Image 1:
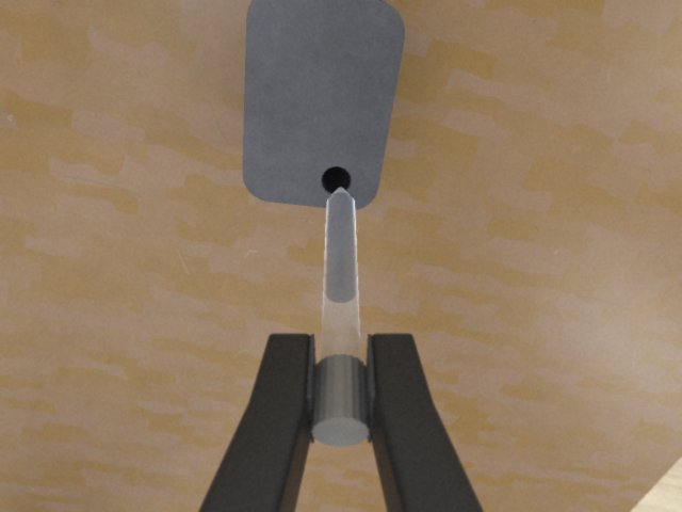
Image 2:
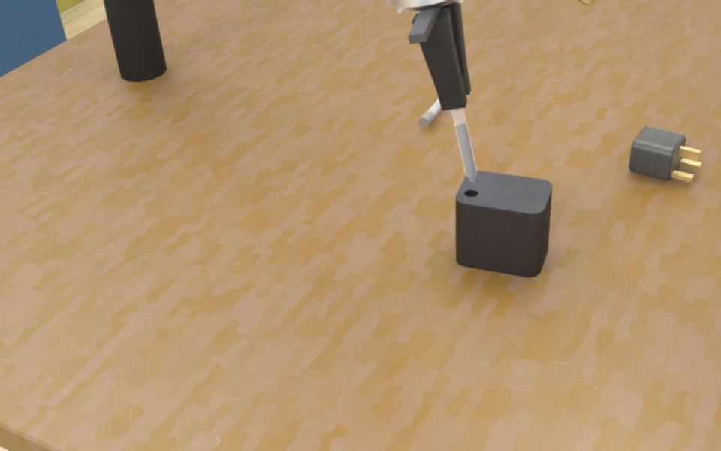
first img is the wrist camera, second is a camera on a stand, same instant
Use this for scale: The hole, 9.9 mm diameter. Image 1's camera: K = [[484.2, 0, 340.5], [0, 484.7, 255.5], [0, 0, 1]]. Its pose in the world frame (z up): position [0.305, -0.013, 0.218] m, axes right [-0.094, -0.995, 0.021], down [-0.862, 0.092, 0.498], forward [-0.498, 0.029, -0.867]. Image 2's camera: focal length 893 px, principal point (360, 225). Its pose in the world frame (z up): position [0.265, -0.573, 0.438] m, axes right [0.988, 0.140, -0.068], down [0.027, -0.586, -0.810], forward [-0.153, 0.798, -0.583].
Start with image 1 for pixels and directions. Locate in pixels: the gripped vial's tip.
(340, 190)

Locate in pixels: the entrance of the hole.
(336, 181)

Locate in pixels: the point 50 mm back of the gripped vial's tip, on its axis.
(340, 302)

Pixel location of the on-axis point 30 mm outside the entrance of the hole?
(337, 218)

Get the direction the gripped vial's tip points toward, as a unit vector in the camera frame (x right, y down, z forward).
[0.00, -0.65, 0.76]

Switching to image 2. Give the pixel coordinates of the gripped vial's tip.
(472, 181)

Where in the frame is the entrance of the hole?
(471, 193)

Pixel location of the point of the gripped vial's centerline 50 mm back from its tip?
(460, 122)

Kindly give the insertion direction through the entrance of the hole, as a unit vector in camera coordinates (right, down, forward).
[0.07, 0.81, 0.58]

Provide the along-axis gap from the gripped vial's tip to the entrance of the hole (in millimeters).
12 mm

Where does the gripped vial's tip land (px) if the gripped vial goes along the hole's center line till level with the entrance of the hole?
(472, 194)

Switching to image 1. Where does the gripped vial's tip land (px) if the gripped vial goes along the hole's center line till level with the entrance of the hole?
(340, 177)

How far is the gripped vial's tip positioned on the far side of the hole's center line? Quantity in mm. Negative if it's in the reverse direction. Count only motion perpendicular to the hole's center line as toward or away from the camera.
-1

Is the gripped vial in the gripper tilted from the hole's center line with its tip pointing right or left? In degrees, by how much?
Right, 1.6°

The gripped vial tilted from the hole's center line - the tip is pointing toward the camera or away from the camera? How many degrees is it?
Toward, 11.0°

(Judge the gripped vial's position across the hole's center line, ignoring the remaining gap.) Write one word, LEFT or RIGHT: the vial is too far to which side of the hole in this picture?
RIGHT
